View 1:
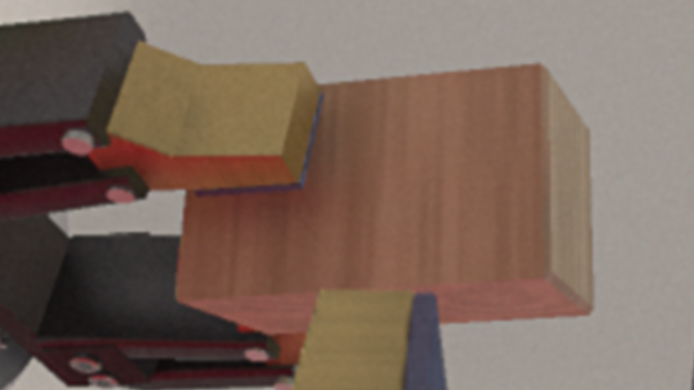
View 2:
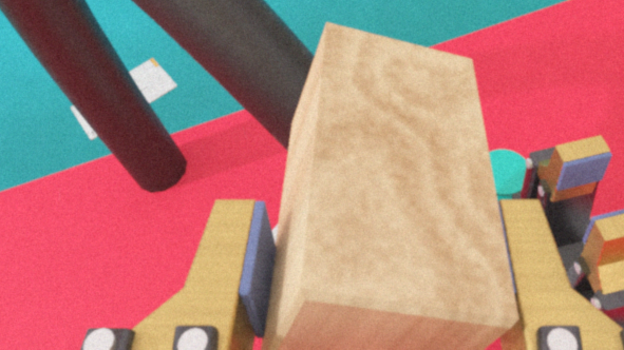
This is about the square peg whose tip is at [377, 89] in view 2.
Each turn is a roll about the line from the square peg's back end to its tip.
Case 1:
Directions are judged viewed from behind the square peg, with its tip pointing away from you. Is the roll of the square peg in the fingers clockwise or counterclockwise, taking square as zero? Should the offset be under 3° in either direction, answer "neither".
Clockwise
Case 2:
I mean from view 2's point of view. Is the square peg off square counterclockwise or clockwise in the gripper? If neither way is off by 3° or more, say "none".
Clockwise
